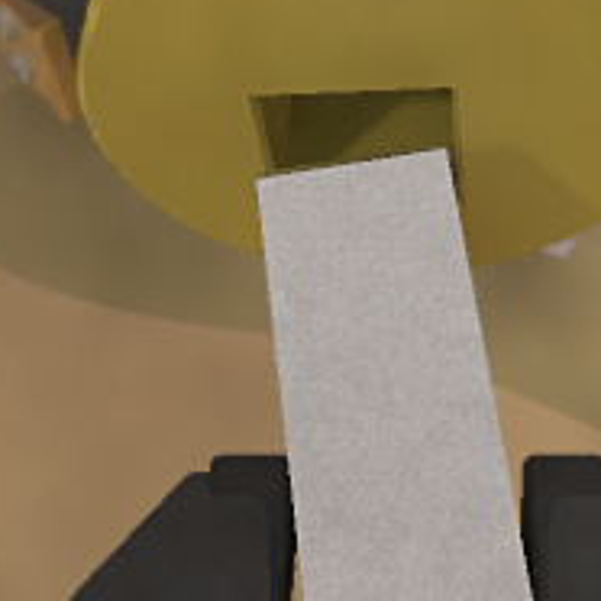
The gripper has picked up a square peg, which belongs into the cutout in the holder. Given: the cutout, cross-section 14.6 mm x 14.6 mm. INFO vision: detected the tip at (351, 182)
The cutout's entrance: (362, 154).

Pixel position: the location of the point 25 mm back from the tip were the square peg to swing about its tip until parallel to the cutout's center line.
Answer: (338, 536)
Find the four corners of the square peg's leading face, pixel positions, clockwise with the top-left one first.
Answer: (264, 171), (435, 144), (428, 192), (275, 217)
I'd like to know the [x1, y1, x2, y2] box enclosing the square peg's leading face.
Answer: [264, 144, 435, 217]
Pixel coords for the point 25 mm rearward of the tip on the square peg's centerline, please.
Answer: (408, 559)
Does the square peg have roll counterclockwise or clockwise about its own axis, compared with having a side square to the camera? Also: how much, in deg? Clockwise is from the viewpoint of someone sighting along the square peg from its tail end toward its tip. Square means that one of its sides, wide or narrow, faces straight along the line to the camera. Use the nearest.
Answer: Clockwise, 2°
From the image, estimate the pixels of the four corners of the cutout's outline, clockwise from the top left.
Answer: (256, 99), (451, 91), (458, 204), (281, 211)
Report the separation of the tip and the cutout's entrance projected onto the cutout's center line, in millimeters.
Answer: 4.0 mm
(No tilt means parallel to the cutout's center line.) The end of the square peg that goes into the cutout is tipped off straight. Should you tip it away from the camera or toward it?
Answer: away
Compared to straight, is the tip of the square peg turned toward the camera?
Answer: Yes
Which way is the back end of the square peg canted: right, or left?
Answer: It's canted right.
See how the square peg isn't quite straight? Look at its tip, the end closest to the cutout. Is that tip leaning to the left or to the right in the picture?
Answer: Left
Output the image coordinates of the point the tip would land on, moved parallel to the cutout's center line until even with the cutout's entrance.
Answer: (353, 138)
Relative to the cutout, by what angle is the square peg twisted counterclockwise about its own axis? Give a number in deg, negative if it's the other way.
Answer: -3
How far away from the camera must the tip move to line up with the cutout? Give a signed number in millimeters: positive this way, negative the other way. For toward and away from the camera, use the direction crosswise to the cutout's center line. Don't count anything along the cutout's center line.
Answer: 2.0
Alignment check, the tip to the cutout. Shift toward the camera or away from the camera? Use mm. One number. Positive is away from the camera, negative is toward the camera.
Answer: 2.0
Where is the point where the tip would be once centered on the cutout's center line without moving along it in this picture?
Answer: (360, 198)
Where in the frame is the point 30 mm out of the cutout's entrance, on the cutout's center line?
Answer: (349, 568)
